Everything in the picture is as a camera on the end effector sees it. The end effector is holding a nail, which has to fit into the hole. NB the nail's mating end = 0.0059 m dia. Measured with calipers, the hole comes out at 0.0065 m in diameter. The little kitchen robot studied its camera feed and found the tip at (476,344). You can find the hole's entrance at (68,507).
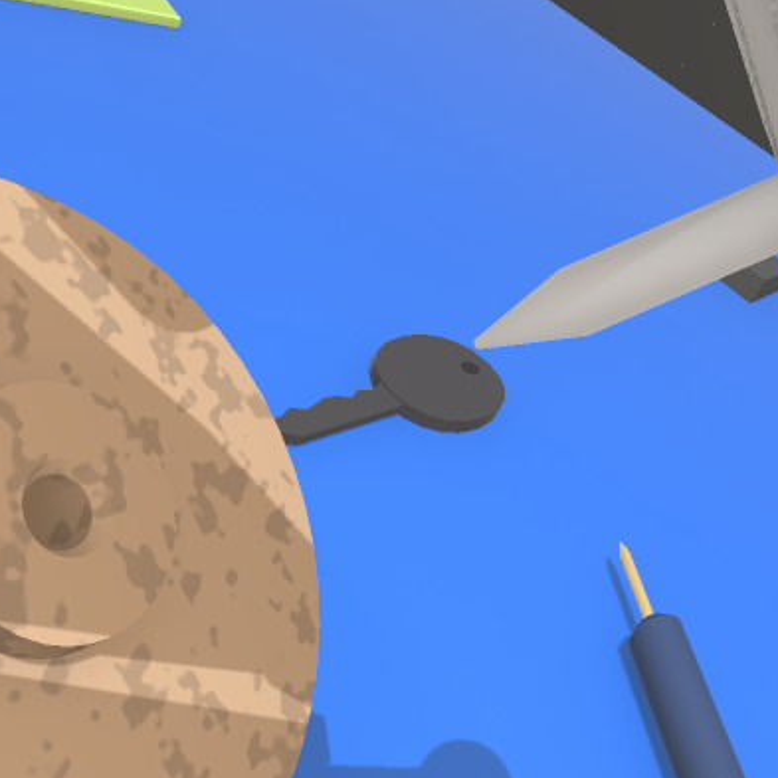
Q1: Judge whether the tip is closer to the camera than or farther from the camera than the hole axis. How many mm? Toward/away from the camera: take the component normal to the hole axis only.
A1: Farther, 0.3 mm

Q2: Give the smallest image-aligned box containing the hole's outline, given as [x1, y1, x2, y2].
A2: [33, 469, 102, 545]

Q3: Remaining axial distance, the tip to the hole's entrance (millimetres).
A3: 37.0 mm

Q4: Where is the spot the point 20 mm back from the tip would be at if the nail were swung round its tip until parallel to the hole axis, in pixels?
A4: (699,247)

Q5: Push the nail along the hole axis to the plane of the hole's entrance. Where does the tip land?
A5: (76,517)
